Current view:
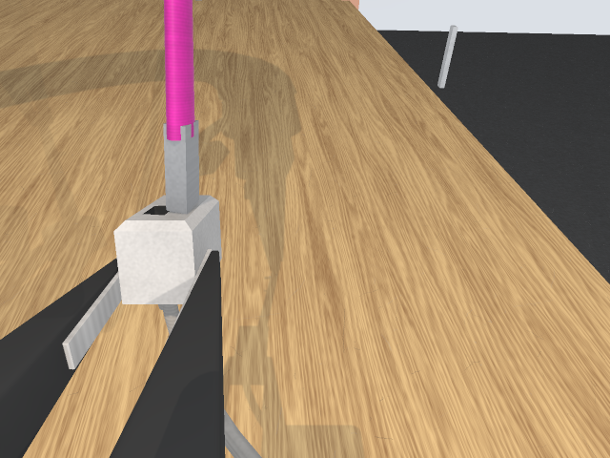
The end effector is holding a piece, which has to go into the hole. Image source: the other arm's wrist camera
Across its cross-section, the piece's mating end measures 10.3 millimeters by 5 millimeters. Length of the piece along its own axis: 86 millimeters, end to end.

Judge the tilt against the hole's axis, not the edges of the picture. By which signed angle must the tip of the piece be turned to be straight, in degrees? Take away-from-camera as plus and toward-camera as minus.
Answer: -6°
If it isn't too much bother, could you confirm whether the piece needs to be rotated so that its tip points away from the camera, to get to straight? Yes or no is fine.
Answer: No
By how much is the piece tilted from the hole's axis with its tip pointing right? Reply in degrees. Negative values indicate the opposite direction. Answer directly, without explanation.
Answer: -3
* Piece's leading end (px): (182, 206)
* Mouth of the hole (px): (159, 209)
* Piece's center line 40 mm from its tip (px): (178, 19)
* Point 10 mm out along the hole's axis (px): (156, 167)
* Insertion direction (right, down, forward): [0.00, 0.96, 0.27]
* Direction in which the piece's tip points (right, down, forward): [-0.08, 0.93, 0.36]
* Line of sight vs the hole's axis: 78°
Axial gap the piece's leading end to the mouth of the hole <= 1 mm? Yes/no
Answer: Yes
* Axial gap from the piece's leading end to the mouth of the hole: 0.8 mm
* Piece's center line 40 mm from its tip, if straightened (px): (168, 20)
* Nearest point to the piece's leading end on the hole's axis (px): (159, 206)
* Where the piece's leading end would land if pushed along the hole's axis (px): (182, 209)
